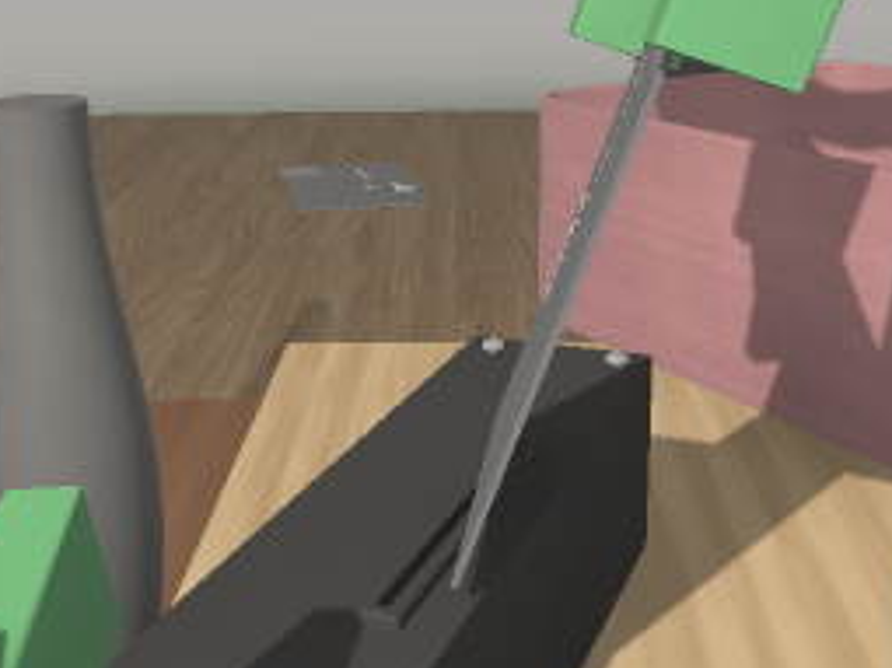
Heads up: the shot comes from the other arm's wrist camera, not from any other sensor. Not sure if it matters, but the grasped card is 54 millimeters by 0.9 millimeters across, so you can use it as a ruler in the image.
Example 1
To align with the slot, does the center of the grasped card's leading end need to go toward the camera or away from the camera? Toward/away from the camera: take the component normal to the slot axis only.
Toward
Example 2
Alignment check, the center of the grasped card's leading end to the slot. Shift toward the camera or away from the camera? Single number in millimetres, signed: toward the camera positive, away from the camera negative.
2.3
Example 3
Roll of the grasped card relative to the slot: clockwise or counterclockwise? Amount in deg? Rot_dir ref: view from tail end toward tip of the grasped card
Counterclockwise, 13°
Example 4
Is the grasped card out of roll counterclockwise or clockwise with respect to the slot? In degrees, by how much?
Counterclockwise, 13°
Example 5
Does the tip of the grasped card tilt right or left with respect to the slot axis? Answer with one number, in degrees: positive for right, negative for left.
-20
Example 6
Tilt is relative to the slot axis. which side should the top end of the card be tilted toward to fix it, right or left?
left
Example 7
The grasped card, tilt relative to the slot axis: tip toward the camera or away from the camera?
Away
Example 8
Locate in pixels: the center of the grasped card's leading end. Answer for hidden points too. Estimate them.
(479, 491)
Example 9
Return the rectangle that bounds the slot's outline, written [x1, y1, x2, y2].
[375, 438, 526, 605]
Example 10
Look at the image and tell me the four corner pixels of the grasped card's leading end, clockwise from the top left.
(495, 418), (500, 420), (457, 584), (450, 581)
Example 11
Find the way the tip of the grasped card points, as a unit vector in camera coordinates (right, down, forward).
[-0.32, 0.88, 0.35]
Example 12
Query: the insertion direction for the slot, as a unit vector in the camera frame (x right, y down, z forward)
[0.01, 0.95, 0.31]
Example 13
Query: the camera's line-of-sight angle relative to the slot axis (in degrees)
64°
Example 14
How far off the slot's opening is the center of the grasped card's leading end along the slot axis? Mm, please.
2.0 mm
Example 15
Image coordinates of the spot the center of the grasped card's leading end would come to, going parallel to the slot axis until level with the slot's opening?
(479, 504)
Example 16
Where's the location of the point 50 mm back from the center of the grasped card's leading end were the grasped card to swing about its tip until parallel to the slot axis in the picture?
(477, 132)
